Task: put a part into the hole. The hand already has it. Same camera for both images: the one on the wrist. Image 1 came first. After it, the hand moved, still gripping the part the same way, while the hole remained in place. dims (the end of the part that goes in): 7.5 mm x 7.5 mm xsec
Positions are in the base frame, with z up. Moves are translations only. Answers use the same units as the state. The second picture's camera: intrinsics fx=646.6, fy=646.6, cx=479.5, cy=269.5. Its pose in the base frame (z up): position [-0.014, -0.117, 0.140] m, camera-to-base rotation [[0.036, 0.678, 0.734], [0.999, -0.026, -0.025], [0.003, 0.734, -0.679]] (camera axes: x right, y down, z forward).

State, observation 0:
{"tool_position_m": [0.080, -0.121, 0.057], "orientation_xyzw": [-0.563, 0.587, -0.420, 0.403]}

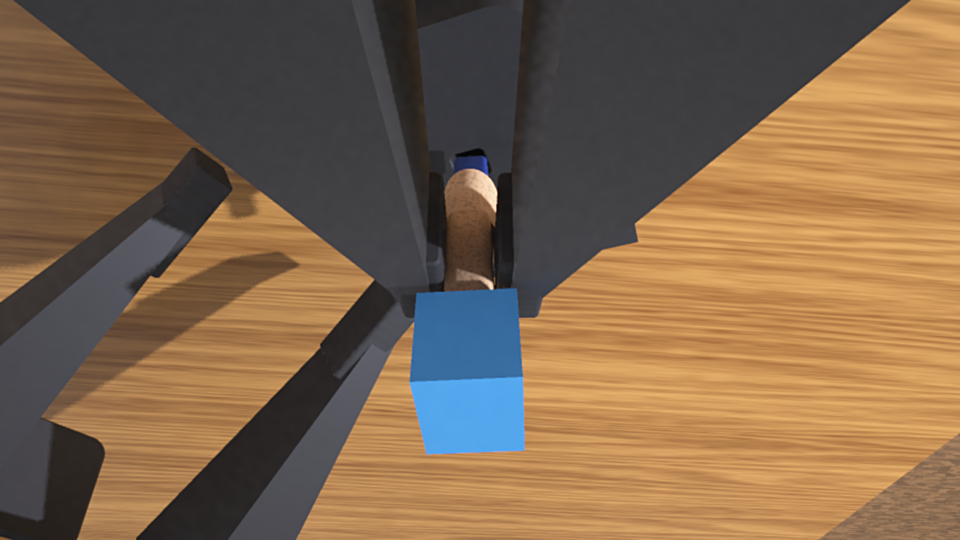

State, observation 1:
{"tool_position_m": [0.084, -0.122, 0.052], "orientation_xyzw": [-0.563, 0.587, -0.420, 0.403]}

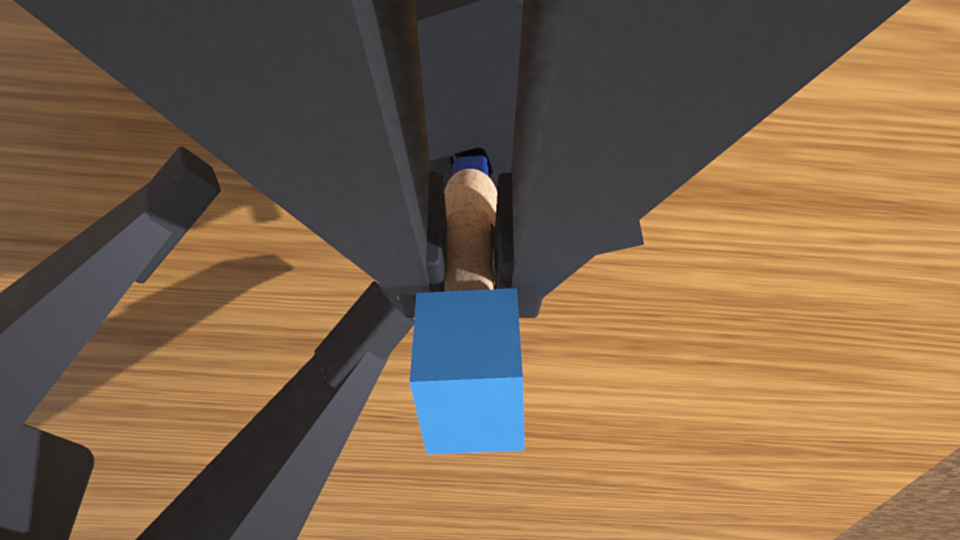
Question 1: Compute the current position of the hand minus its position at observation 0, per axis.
[0.004, -0.001, -0.005]
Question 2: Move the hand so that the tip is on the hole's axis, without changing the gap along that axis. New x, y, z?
[0.084, -0.122, 0.052]
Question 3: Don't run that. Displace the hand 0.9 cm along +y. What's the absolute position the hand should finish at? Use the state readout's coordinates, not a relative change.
[0.084, -0.113, 0.052]
